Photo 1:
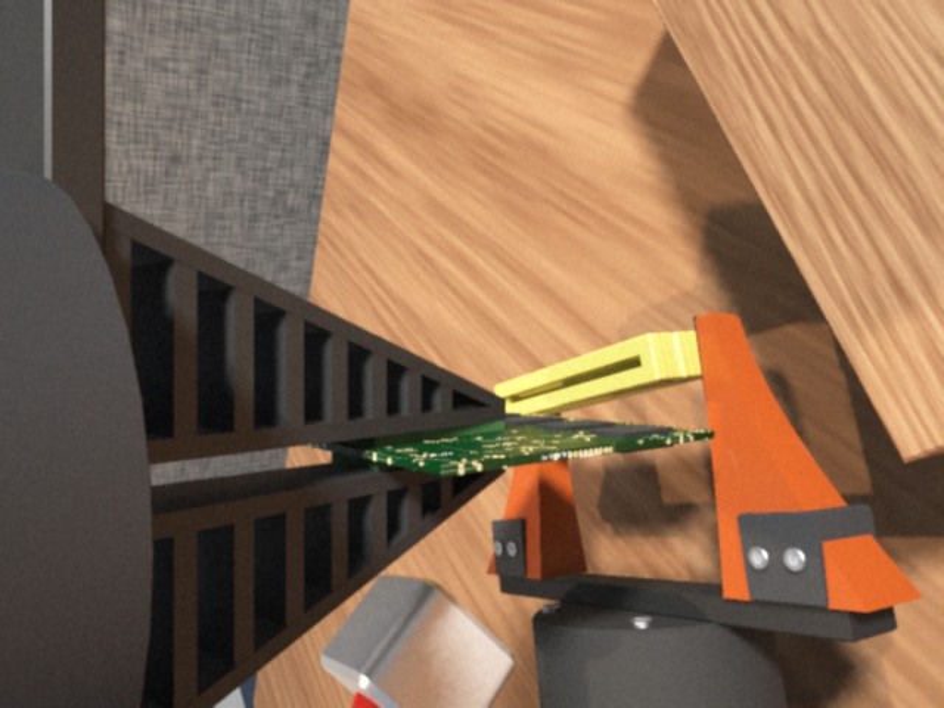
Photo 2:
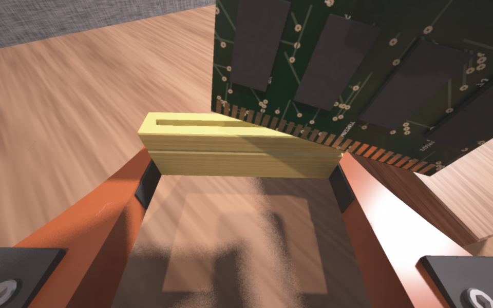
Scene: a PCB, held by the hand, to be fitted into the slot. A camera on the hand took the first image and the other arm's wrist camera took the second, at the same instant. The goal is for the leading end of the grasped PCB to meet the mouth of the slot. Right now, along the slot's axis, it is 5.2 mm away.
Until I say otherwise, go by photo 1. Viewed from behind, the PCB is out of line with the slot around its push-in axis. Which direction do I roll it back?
Counterclockwise

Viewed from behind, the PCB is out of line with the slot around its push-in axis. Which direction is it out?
Clockwise

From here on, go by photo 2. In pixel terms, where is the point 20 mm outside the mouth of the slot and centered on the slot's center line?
(247, 58)

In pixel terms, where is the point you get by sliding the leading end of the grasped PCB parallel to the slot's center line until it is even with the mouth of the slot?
(312, 155)

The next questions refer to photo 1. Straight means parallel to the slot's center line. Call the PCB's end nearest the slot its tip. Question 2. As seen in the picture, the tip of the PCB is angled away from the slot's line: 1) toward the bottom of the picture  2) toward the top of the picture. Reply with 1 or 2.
1

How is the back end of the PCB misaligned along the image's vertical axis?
Tilted up

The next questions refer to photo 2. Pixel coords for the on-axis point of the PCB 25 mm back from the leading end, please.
(394, 29)

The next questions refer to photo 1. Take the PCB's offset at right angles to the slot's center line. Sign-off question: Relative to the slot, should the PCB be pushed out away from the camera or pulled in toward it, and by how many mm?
Out away from the camera, 19 mm

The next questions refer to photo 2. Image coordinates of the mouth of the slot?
(246, 124)

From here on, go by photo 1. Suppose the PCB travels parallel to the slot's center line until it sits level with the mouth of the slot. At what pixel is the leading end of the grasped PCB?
(619, 421)

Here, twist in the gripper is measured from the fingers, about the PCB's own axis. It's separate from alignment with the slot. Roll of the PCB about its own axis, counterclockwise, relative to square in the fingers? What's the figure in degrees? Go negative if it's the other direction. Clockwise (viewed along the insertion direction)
0

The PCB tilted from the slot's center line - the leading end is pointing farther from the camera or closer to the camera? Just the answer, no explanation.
Farther

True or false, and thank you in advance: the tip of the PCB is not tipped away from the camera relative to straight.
False

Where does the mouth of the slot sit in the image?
(562, 383)

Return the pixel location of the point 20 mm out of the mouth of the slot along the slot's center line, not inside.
(497, 390)

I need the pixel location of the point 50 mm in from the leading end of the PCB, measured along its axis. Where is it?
(423, 440)

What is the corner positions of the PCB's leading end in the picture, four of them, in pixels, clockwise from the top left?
(518, 412), (711, 430), (711, 438), (518, 418)

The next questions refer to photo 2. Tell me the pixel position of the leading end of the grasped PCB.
(318, 142)

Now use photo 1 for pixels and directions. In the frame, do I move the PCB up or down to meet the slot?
up

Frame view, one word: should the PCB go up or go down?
up

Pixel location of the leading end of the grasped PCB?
(602, 423)
